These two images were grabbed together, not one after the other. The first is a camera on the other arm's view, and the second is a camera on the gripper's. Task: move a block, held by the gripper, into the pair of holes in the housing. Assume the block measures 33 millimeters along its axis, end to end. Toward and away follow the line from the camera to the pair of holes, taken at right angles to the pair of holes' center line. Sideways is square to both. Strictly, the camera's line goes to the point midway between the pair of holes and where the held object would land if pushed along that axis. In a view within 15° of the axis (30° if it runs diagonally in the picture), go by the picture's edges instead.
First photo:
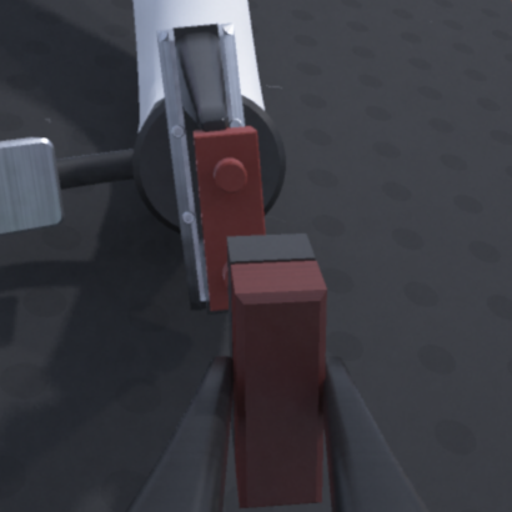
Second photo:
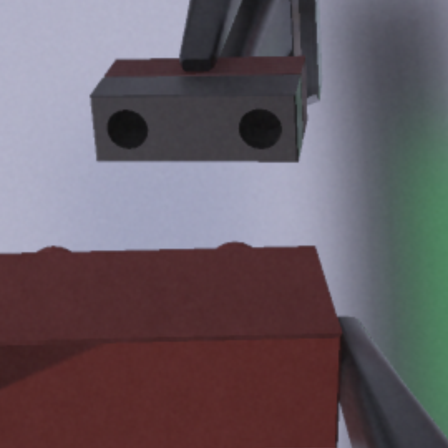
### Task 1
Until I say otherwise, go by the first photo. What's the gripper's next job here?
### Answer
Tilt the block's tail end 12° towards the camera, pivoting on its leading end. Roll it 3° counterclockwise, as seen from its tail end. Move the block 2.3 mm right and 2.5 mm towards the camera. Then push it straight in.
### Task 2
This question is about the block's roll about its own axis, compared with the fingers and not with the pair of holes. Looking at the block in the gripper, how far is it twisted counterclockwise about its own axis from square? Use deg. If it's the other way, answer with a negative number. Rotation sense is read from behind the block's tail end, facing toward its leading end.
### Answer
1
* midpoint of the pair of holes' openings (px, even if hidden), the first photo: (267, 334)
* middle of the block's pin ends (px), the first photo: (235, 229)
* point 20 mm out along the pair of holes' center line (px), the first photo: (257, 286)
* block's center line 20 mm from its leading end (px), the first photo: (231, 216)
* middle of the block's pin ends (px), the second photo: (144, 266)
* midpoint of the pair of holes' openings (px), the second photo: (192, 129)
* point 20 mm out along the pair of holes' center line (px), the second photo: (174, 171)
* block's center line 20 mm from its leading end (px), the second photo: (144, 340)
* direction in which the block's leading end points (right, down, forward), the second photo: [0.00, -0.36, 0.93]
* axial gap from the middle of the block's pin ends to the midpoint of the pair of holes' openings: 58.6 mm
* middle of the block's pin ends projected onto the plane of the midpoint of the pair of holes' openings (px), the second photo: (207, 119)
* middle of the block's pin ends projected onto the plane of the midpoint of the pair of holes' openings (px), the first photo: (256, 348)
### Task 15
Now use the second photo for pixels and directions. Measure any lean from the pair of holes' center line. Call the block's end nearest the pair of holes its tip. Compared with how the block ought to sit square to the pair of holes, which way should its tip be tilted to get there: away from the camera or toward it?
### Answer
Toward it
